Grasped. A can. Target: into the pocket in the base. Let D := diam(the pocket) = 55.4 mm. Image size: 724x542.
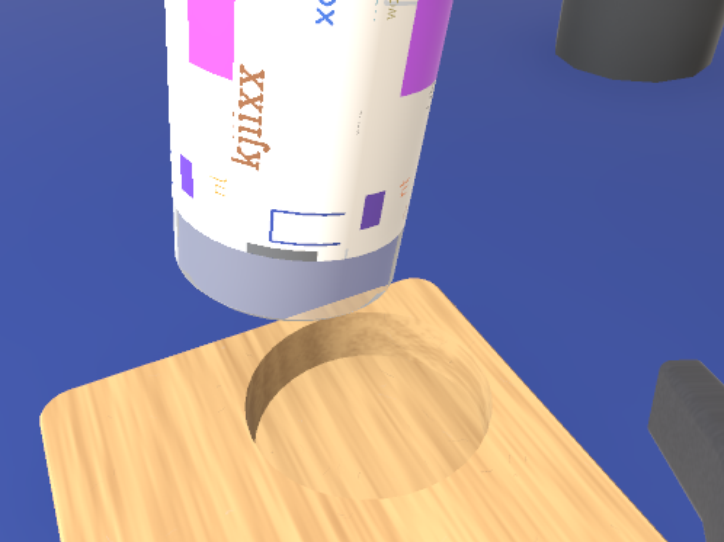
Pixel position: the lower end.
[287, 260]
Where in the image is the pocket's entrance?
[368, 393]
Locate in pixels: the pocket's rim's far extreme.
[357, 312]
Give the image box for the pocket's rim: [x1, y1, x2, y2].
[245, 312, 491, 499]
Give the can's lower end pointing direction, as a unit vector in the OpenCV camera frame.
[-0.15, 0.76, 0.64]
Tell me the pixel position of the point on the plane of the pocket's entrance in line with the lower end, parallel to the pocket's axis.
[297, 343]
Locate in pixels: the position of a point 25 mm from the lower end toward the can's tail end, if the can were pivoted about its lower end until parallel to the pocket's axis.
[273, 154]
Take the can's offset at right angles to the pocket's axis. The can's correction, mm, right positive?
15.5 mm
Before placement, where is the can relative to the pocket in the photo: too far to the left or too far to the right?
It's too far to the left.
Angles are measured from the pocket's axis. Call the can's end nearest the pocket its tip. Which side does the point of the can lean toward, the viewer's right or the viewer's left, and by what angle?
The viewer's left, 10°
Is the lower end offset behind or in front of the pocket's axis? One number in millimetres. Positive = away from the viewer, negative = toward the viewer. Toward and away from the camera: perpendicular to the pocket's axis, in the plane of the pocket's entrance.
18.3
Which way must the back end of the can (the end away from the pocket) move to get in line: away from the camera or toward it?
Toward it
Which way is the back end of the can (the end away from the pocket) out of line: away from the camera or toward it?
Away from the camera
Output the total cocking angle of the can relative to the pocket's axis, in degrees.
11
